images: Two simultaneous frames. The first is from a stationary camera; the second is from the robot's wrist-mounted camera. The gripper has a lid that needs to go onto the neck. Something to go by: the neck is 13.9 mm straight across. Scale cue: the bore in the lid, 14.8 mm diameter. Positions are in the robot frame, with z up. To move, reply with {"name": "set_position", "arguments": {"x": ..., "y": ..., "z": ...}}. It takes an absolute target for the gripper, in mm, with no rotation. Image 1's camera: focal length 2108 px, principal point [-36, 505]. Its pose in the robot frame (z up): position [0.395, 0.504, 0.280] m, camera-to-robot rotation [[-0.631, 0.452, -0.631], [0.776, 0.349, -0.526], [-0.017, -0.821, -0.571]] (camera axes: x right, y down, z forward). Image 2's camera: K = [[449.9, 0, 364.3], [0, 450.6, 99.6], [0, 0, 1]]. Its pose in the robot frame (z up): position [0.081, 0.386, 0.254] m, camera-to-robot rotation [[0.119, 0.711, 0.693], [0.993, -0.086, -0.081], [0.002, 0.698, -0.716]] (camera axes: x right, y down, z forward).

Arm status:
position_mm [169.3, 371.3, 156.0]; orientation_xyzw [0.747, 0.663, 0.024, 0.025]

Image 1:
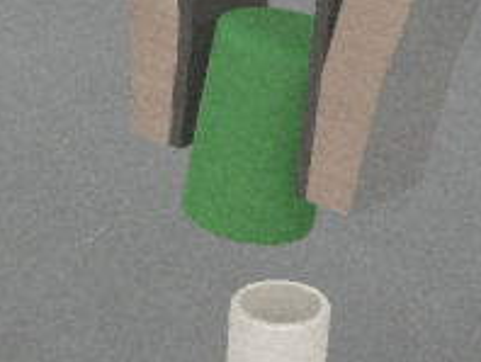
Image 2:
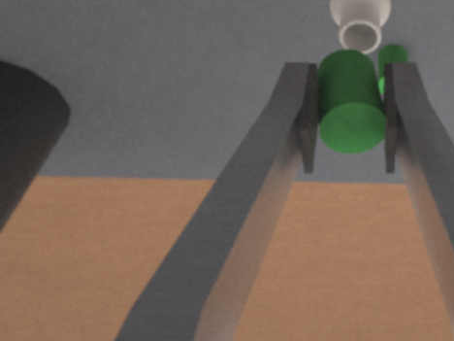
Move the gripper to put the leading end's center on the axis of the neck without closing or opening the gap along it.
{"name": "set_position", "arguments": {"x": 166.3, "y": 375.9, "z": 156.0}}
